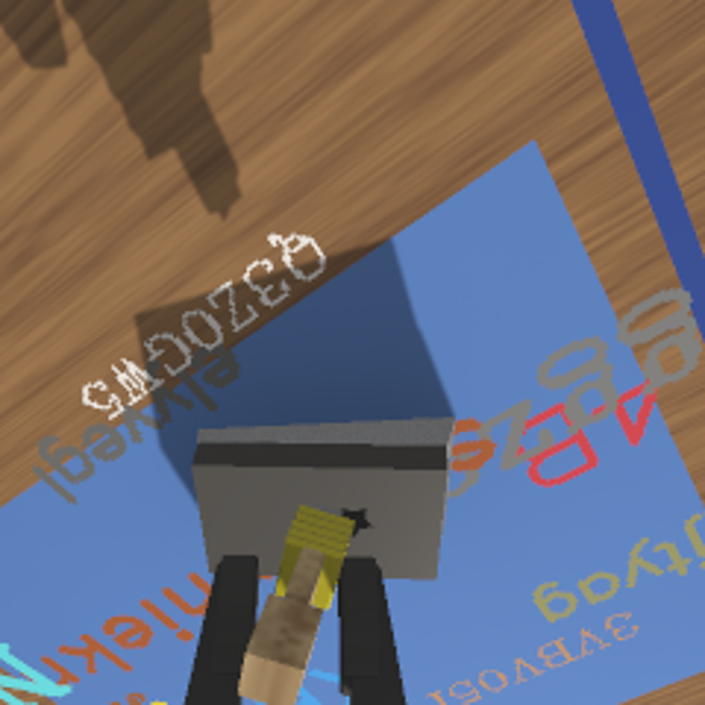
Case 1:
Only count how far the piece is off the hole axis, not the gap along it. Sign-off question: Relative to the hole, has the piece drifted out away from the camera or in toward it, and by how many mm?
In toward the camera, 7 mm

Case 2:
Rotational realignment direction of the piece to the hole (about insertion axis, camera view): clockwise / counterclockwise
counterclockwise

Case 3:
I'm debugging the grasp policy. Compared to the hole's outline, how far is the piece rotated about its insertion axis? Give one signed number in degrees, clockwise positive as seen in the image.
12°

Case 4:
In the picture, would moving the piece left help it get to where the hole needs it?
No

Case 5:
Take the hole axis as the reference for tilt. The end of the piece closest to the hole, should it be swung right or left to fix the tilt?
It should be swung left.

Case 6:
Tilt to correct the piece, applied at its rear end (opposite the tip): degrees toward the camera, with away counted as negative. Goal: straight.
-2°
